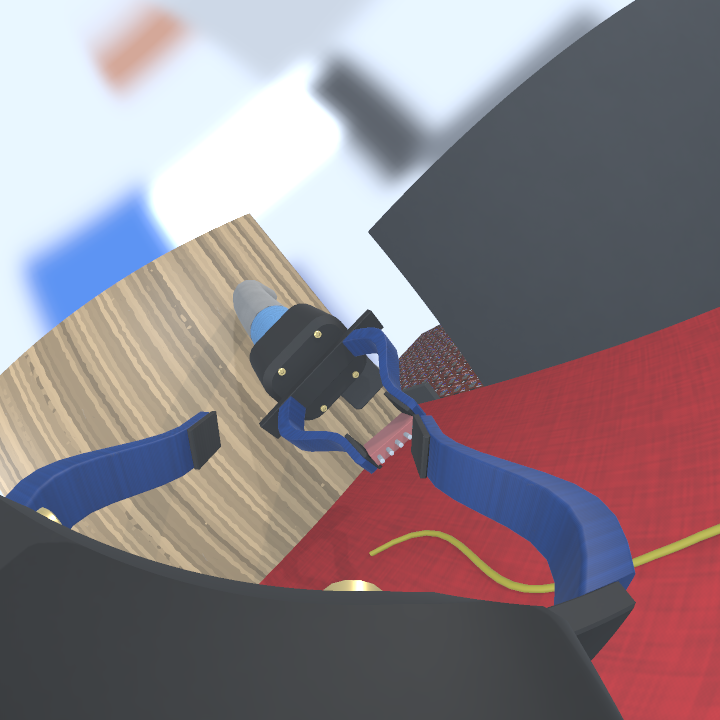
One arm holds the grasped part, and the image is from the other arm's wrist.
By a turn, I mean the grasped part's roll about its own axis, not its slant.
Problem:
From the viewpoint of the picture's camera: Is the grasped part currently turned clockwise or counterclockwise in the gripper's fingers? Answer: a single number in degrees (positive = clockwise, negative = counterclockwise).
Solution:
6.9
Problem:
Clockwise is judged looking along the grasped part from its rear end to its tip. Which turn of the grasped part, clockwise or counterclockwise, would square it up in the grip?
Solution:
clockwise
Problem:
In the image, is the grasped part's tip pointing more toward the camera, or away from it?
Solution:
toward
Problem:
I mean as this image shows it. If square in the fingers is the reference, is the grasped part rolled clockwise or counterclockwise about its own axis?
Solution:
clockwise
